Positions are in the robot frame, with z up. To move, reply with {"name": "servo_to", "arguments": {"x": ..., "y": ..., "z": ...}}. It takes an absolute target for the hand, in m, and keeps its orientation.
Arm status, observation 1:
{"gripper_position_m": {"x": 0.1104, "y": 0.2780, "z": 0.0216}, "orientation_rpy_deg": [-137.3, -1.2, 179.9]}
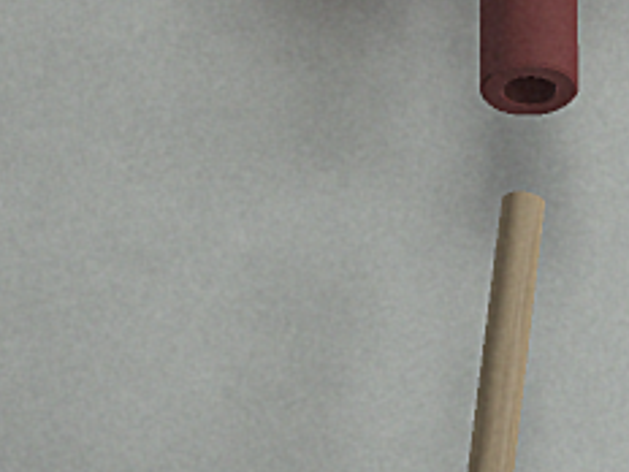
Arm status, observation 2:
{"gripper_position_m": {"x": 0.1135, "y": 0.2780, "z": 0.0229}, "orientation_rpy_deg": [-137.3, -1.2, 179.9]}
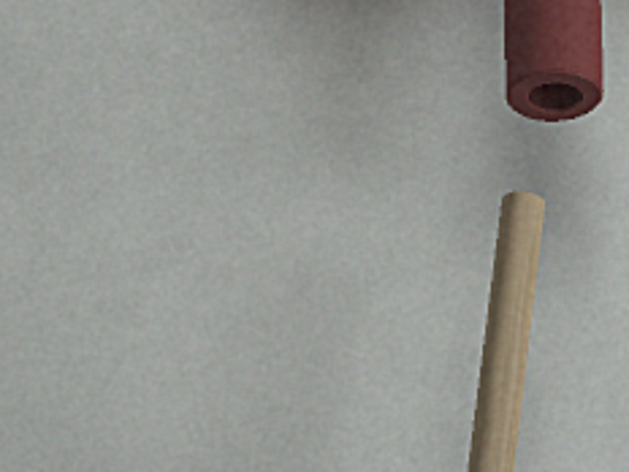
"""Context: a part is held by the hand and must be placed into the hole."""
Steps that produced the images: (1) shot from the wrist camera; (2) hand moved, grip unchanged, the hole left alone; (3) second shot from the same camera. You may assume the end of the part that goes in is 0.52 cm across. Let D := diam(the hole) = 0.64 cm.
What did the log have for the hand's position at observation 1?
{"x": 0.1104, "y": 0.2780, "z": 0.0216}

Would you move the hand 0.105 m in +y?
{"name": "servo_to", "arguments": {"x": 0.1135, "y": 0.3830, "z": 0.0229}}
